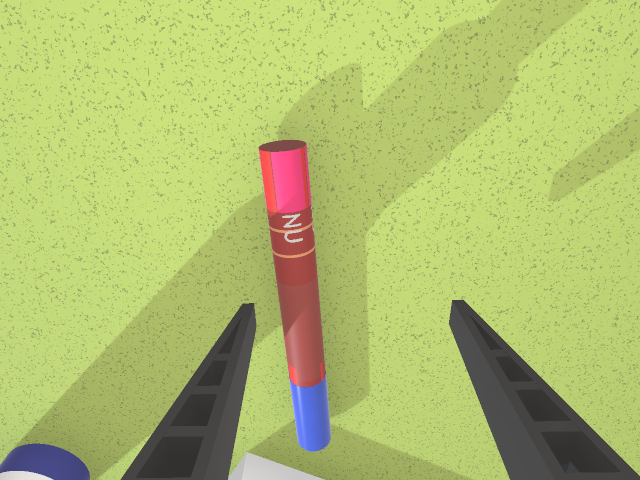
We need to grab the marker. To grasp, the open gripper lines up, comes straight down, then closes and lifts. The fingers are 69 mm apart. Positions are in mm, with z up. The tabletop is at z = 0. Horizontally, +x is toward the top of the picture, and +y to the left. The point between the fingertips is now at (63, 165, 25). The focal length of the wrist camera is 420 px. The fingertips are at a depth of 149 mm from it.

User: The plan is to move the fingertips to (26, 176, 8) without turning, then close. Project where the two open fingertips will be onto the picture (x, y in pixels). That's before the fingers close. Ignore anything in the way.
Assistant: (241, 361) and (401, 358)

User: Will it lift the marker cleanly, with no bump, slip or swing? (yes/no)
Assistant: yes

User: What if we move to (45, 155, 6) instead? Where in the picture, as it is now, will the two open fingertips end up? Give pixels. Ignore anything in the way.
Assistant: (289, 324) and (456, 322)

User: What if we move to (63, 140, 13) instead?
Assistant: (327, 295) and (509, 292)

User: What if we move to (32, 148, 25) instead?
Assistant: (305, 381) and (483, 378)

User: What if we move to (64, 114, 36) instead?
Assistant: (405, 332) and (614, 329)

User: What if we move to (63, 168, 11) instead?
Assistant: (253, 292) and (433, 290)

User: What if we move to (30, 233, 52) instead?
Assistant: (48, 446) and (255, 443)
